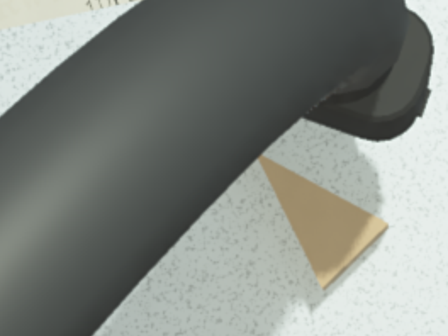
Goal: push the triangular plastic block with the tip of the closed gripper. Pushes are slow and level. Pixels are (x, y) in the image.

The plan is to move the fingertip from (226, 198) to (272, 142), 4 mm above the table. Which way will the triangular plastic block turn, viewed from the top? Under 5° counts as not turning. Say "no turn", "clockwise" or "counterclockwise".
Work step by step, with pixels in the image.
In the image, it goes mostly up.
The center of mass is at (322, 223).
The push's line passes left of the center of mass.
Pushing up, left of the center of mass, turns it clockwise.
Answer: clockwise
